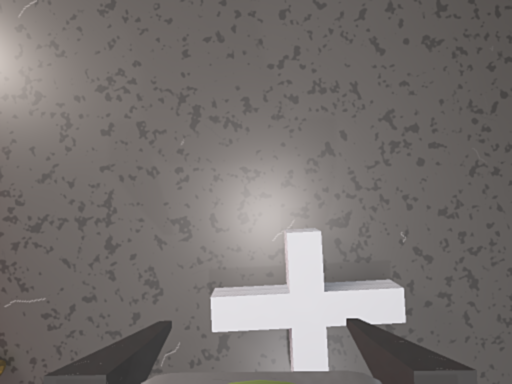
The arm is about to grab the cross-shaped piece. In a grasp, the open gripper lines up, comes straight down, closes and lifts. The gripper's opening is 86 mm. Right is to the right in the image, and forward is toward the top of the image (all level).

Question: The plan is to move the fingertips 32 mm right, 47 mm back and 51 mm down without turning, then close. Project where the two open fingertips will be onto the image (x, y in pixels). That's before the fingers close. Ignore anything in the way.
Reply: (241, 366) and (374, 365)

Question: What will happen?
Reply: It's held firmly, and lifts cleanly.

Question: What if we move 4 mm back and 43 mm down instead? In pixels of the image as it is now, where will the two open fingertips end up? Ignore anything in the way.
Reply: (189, 303) and (327, 301)

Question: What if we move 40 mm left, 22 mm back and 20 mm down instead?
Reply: (110, 349) and (264, 347)
